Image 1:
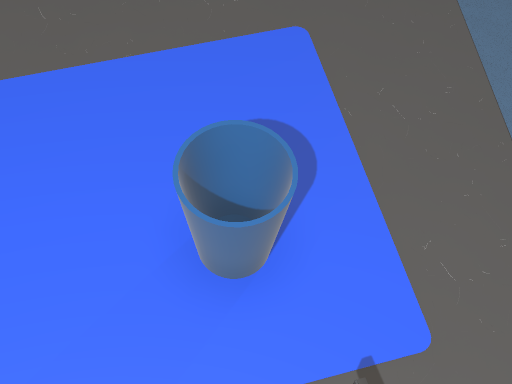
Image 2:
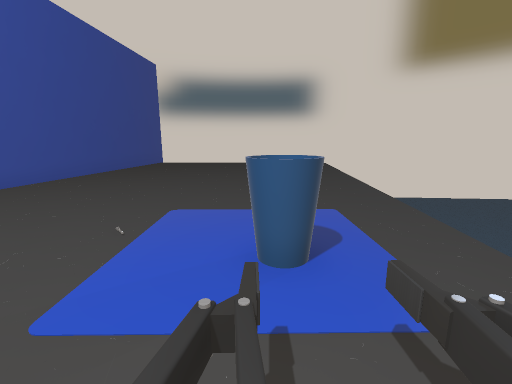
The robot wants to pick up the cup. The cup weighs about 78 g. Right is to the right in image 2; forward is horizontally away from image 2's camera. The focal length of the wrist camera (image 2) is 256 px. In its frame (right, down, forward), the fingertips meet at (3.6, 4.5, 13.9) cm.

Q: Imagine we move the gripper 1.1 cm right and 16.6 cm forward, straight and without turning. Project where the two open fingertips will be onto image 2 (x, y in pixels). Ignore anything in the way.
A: (266, 203) and (325, 203)

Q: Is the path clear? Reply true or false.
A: false
